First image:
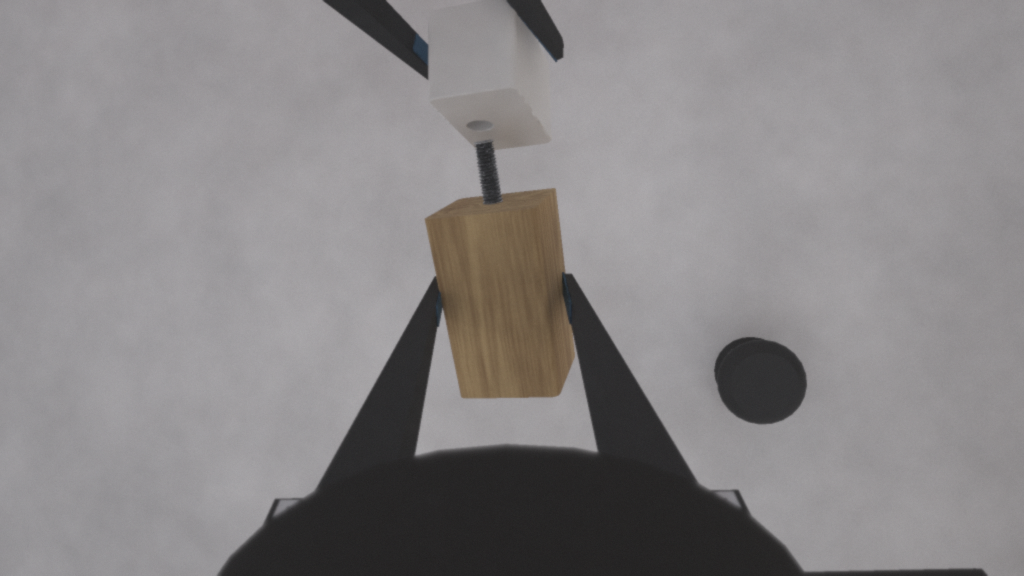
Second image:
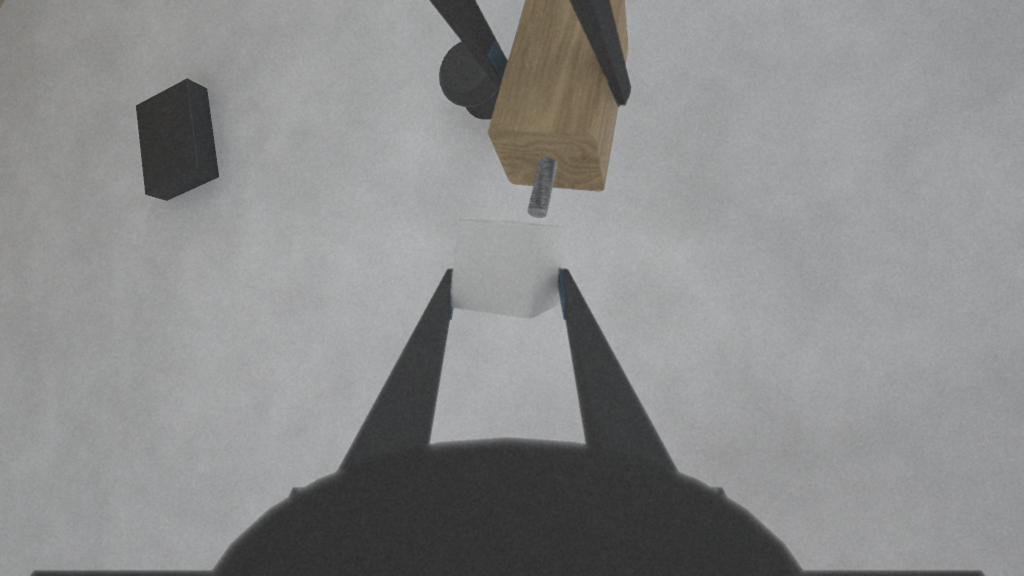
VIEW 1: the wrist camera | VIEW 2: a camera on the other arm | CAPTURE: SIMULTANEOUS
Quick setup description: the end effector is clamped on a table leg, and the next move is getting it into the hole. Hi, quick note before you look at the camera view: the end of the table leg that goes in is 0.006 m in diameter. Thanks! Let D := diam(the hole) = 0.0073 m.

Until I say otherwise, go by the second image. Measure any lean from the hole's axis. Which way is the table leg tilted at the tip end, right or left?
Left

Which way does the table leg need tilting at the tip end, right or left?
Right

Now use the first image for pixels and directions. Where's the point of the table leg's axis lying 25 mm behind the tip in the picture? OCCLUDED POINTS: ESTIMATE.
(497, 227)

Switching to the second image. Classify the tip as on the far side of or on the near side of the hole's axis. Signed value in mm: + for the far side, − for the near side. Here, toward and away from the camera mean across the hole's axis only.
3.2

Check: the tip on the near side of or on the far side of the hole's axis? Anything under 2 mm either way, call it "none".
Far side

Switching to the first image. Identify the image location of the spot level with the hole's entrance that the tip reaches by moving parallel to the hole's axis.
(483, 130)

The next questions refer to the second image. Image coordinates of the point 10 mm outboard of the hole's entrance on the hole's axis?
(535, 189)

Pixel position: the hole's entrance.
(531, 224)

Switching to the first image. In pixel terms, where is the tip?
(483, 141)

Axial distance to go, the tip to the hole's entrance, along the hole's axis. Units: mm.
3.1 mm

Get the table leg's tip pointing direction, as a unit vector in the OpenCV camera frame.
[-0.15, -0.95, -0.27]

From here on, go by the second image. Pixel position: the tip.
(536, 213)

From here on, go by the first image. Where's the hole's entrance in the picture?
(480, 125)

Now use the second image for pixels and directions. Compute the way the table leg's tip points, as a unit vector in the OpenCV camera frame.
[-0.21, 0.92, -0.33]

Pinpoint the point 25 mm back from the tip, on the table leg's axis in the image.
(553, 141)

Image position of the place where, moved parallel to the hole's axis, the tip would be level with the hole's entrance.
(535, 224)

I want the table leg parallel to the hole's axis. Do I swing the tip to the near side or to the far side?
Far side

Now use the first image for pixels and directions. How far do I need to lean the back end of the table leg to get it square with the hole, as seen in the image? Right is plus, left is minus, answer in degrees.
-8°

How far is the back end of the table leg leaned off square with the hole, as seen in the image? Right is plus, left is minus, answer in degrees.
8°
